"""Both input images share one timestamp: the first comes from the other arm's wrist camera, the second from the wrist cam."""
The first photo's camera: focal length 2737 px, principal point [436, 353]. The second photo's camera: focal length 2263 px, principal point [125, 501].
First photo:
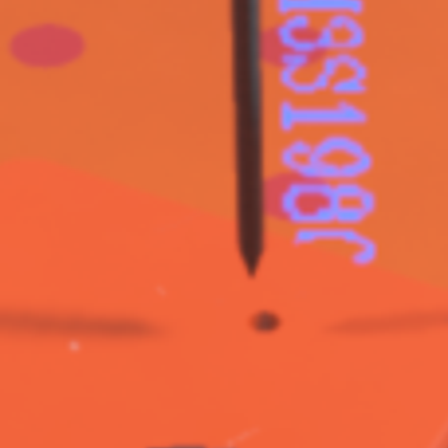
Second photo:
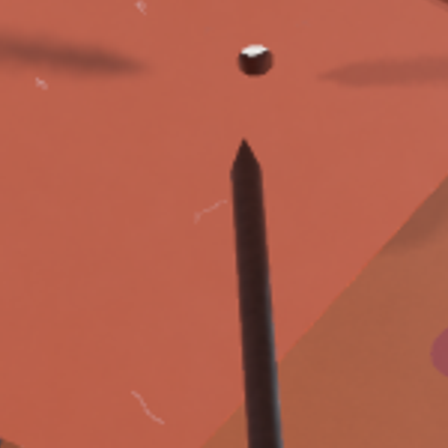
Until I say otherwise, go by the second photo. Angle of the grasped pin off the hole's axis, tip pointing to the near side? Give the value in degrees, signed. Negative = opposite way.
4
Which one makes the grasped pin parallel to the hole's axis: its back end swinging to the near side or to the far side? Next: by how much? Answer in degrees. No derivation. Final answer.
Near side, 4°
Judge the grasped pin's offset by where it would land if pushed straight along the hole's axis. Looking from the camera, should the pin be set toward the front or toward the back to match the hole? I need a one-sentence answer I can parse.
It should be set toward the front.
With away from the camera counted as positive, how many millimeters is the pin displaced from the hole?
2.1 mm
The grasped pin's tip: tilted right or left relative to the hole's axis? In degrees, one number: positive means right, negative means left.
1
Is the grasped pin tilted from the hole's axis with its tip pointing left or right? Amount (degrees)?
Right, 1°
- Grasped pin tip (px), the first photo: [251, 277]
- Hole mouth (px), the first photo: [264, 321]
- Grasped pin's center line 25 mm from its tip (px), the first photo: [246, 54]
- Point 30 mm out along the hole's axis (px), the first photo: [263, 47]
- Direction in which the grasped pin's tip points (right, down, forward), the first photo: [-0.03, 0.70, 0.71]
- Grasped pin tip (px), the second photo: [244, 140]
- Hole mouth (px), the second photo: [255, 61]
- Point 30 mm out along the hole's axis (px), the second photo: [284, 310]
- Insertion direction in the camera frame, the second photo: [-0.03, -0.72, 0.69]
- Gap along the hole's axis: 0.72 cm
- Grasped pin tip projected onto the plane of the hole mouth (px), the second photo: [238, 85]
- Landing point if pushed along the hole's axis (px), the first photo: [252, 339]
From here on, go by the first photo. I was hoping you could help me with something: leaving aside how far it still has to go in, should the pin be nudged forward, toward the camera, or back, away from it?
back
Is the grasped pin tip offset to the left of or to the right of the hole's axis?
Left
